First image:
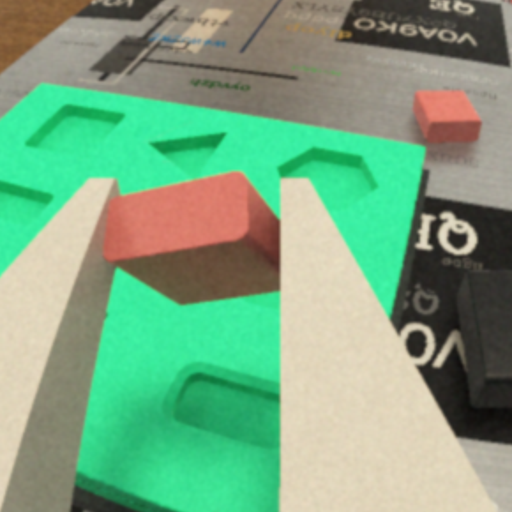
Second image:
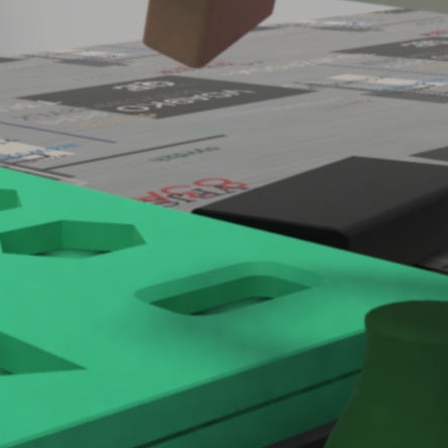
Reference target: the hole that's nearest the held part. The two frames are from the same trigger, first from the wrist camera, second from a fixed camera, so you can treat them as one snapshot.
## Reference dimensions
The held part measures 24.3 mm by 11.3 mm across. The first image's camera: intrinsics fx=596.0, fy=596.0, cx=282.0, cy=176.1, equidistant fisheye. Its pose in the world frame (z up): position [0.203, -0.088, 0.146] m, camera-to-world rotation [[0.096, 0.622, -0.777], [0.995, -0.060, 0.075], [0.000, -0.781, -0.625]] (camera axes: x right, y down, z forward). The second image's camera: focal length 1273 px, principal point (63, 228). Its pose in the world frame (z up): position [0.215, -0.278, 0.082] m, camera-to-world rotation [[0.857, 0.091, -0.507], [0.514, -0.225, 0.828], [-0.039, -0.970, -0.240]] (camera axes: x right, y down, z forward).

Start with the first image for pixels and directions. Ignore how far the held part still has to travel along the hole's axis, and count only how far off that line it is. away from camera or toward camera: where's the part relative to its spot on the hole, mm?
away from camera, 5 mm
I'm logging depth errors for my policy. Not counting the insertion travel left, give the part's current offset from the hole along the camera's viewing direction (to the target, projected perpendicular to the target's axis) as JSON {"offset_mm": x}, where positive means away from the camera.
{"offset_mm": 5}
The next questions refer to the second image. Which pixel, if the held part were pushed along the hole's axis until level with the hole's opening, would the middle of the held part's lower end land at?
(211, 278)
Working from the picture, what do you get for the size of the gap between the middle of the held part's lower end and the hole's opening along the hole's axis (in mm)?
42 mm
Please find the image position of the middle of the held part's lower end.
(209, 26)
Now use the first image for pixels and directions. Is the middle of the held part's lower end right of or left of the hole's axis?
Right
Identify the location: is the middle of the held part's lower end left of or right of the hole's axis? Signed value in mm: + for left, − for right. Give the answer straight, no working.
-3
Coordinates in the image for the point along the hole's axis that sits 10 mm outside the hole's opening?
(229, 383)
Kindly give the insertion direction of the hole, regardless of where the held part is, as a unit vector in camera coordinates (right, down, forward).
[0.00, 0.78, 0.63]
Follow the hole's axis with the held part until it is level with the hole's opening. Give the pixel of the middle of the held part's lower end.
(243, 387)
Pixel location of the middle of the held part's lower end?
(232, 269)
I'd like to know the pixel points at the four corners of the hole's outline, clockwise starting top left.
(189, 364), (299, 395), (280, 449), (165, 414)
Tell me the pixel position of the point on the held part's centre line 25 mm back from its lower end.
(171, 216)
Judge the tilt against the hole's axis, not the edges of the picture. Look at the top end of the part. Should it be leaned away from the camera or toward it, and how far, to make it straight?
Away from the camera, 21 degrees
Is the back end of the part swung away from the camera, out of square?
No
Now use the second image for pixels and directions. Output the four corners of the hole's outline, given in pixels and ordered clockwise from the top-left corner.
(136, 294), (260, 261), (324, 279), (198, 314)
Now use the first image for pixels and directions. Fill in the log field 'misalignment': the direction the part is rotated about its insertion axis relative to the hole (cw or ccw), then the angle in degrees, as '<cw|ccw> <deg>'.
ccw 17
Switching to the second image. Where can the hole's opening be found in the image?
(231, 286)
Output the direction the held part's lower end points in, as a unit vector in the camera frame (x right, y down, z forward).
[-0.09, 0.74, 0.66]
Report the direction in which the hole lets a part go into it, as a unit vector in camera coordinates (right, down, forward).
[0.04, 0.97, 0.24]
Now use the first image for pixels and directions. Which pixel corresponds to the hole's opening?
(232, 405)
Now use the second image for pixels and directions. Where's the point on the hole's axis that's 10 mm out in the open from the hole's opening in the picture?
(231, 227)
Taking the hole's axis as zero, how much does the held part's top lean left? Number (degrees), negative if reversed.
-10
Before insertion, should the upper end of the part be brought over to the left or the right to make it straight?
left
